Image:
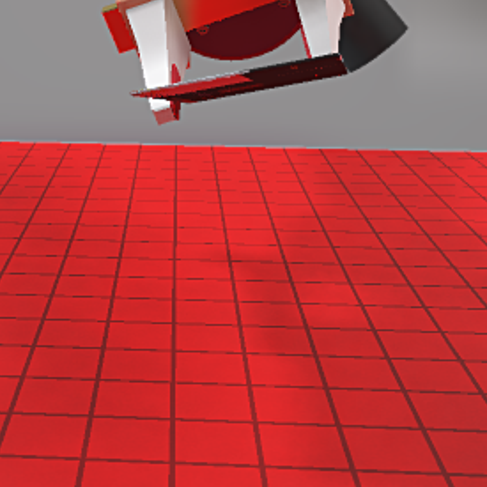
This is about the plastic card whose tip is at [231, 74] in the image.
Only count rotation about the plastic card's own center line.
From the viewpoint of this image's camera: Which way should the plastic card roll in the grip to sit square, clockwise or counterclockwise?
Counterclockwise
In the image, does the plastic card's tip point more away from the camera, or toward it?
Toward
